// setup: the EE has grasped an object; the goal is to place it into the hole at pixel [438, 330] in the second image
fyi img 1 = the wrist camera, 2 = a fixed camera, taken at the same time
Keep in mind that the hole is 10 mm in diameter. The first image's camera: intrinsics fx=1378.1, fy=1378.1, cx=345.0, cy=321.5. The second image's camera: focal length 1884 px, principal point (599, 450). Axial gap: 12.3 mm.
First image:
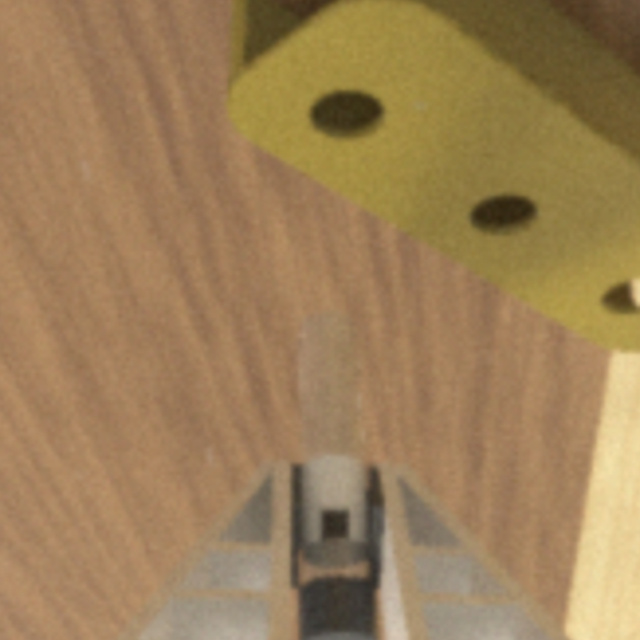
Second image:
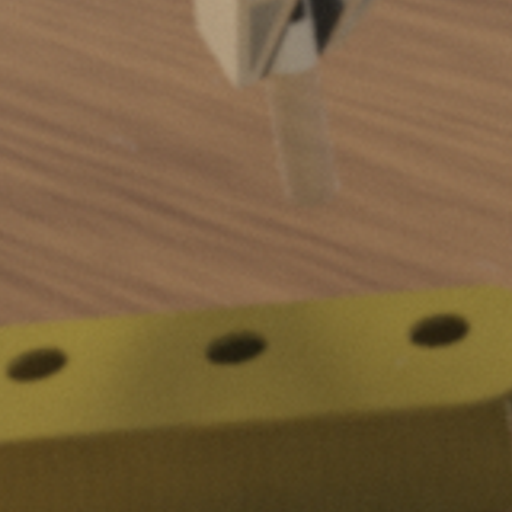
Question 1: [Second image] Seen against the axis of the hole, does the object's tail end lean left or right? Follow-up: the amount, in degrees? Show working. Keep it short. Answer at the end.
Tip at (312, 194)
20 mm back along its center line: (293, 85)
If it were straight, that would be at (288, 81)
The difference has a component of 4.4 px right
At about 6.47 px/mm, that's 4.4 / 6.47 = 0.7 mm
Its tail end leans asin(0.7 / 20) = 2° that way, so its tip points left
Final answer: 2 deg right
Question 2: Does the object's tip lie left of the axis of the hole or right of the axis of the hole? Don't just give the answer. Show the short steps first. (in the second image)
Tip at (312, 194), hole at (438, 330)
Gap along the axis ≈ 12.3 mm
Pushed straight in, it lands at (325, 260)
Its miss has a component of 97.7 px left
Scale that way ≈ 6.27 px/mm
Offset = 97.7 / 6.27 = 15.6 mm
Final answer: left
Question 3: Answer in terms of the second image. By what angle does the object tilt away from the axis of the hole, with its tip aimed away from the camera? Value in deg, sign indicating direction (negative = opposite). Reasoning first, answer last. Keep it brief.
If it were straight, the object would be seen about 63° from end-on
It's seen about 58° from end-on
Its tail end leans 63 - 58 = 5° towards the camera, so its tip points away from the camera
Final answer: +5
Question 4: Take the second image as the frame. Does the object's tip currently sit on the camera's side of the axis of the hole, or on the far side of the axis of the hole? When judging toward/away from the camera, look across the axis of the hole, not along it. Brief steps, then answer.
The second image: tip at (312, 194), hole at (438, 330)
The first image: tip at (327, 326), hole at (347, 115)
Let g be the gap along the axis, d the offset away from the second image's camera, and s the offset to the right in the second image
s ≈ -15.6 mm
In the second image it looks 25.0 mm out along the axis: 0.85 g + 0.52 d + 0.02 s = 25.0
In the first image it looks -3.5 mm across the axis (right is positive): -0.57 d - 0.82 s = -3.5
Solving: g = 12.3 mm, d = 28.6 mm
Final answer: far side
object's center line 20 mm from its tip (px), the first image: (331, 443)
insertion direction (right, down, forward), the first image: [-0.01, -0.85, 0.52]
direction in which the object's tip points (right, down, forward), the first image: [-0.04, -0.80, 0.60]
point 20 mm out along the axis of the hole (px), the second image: (419, 216)
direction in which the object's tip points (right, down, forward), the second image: [0.05, 0.76, 0.65]
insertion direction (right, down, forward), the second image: [0.10, 0.81, 0.58]
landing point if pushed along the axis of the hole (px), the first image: (326, 256)
